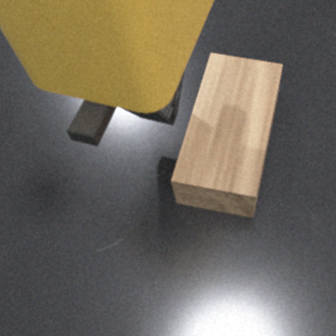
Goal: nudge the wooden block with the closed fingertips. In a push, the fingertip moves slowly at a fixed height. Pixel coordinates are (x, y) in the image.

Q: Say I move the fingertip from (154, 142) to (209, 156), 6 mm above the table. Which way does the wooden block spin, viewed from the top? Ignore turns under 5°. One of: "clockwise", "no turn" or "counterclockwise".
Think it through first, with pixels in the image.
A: In the image, it goes mostly right.
The center of mass is at (231, 131). Projected to the push's height, it's at (231, 137).
The push's line passes below the center of mass.
Pushing right, below the center of mass, turns it counterclockwise.
Answer: counterclockwise
